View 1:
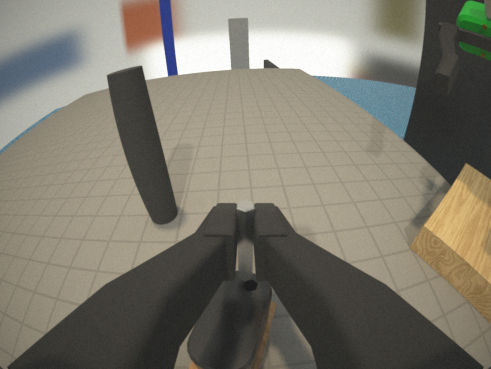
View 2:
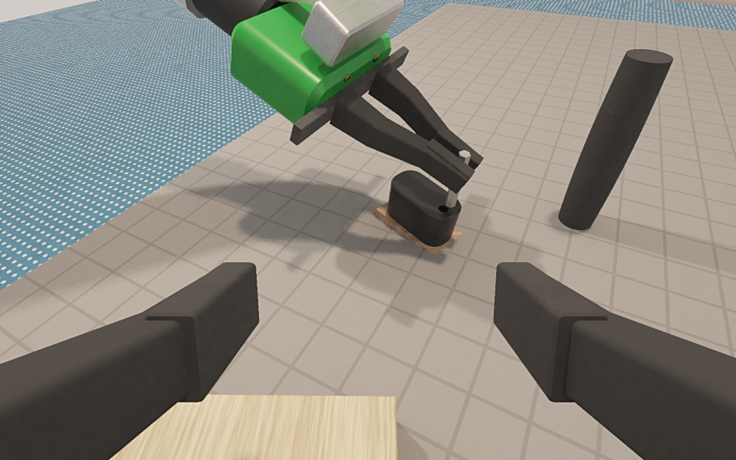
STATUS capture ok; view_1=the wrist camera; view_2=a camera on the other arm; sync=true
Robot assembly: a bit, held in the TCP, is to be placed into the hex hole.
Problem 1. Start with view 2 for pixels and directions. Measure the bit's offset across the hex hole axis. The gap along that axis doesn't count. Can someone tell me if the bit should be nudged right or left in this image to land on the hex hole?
It should be nudged left.
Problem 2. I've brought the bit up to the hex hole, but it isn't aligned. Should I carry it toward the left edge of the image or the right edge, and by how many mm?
The left edge, 3 mm
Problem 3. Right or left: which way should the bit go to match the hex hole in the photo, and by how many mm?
Left, 3 mm
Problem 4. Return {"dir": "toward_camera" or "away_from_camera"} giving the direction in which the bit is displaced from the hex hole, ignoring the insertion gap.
{"dir": "away_from_camera"}
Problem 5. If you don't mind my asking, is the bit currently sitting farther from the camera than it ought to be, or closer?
farther
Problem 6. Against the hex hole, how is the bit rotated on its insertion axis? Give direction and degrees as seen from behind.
Anticlockwise 16.2°
